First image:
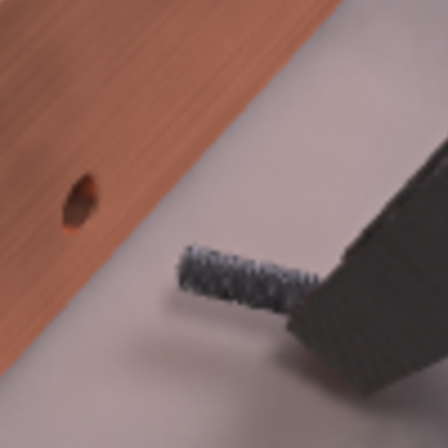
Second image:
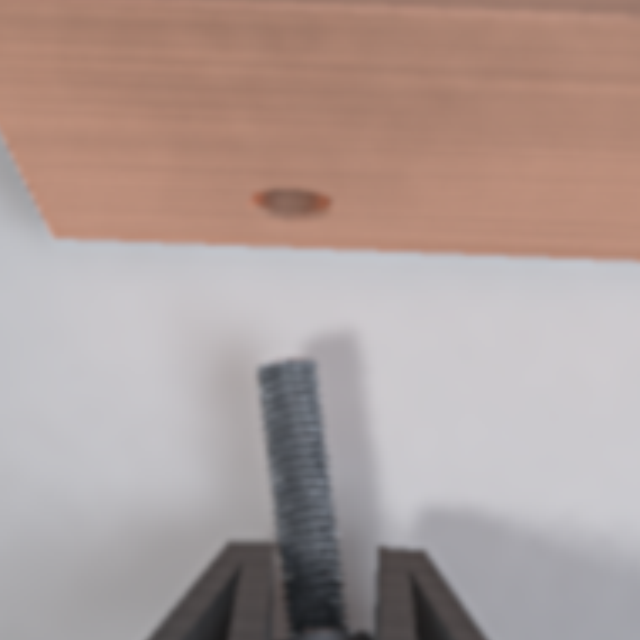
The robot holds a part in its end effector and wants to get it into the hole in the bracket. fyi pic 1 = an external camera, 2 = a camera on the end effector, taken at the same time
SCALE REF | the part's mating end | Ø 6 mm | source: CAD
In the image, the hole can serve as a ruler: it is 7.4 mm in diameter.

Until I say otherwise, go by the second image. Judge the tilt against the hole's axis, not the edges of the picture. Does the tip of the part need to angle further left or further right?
Further right
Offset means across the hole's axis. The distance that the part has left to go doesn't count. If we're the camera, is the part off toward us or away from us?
away from us
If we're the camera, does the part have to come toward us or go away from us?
toward us
